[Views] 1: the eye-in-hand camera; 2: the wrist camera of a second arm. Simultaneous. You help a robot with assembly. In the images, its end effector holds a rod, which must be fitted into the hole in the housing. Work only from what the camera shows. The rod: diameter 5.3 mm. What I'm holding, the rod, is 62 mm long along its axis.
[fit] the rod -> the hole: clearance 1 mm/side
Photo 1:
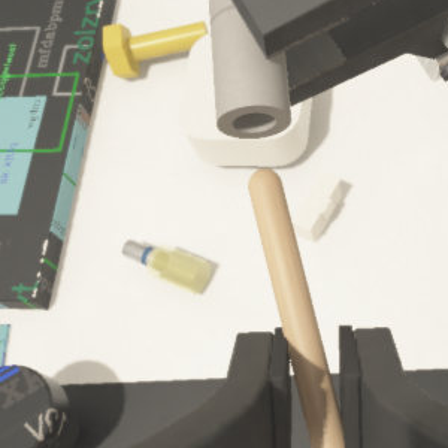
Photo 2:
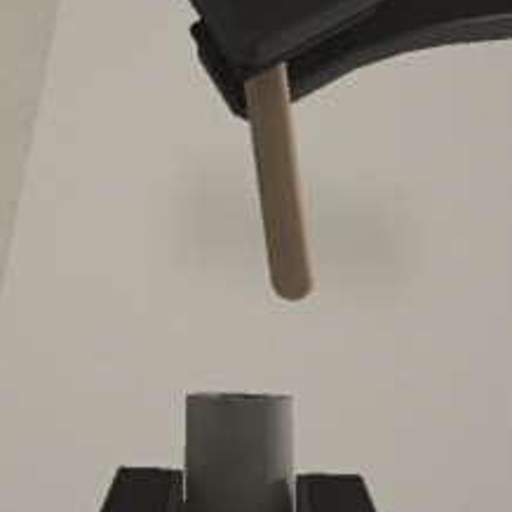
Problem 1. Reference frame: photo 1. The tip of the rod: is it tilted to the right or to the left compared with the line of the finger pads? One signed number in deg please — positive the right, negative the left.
-12.1
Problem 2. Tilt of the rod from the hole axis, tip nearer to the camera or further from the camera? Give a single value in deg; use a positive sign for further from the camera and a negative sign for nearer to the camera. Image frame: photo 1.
-7.5
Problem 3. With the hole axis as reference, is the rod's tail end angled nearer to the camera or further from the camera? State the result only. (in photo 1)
further
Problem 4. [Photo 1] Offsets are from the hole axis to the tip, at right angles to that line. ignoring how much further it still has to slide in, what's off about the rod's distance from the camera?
it's too close
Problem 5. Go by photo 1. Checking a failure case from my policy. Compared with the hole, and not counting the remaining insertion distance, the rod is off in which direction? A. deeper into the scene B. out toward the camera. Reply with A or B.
B
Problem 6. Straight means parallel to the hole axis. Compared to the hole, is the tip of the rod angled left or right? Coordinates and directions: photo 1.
Left.
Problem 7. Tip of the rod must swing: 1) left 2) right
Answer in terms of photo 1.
2
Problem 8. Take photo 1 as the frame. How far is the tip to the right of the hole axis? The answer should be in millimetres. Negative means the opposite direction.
1
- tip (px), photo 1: (261,169)
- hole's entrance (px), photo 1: (254,123)
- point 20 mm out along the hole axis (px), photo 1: (263,238)
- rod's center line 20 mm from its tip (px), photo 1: (293,297)
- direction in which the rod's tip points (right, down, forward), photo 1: [-0.24, -0.96, 0.14]
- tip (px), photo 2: (295,300)
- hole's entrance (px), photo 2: (239,396)
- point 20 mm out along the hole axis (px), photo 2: (239,227)
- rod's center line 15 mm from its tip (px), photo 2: (278,175)
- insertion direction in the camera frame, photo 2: [-0.02, 0.97, -0.23]
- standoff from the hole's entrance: 11 mm
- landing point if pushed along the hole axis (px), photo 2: (297,398)
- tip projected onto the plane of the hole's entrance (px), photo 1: (255,103)
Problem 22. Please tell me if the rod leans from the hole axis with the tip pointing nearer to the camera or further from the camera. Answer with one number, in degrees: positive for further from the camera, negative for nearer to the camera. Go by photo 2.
9.1
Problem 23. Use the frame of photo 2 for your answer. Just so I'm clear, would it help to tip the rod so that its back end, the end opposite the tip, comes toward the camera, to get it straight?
No
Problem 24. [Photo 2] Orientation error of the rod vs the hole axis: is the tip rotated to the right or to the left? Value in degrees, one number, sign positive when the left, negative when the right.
-7.5
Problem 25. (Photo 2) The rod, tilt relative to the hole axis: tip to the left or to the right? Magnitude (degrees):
right, 7.5°
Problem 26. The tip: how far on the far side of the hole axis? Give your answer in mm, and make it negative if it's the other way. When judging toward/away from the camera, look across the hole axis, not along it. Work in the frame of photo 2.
-1
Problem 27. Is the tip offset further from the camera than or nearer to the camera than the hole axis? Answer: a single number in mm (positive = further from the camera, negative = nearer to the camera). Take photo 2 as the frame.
-1
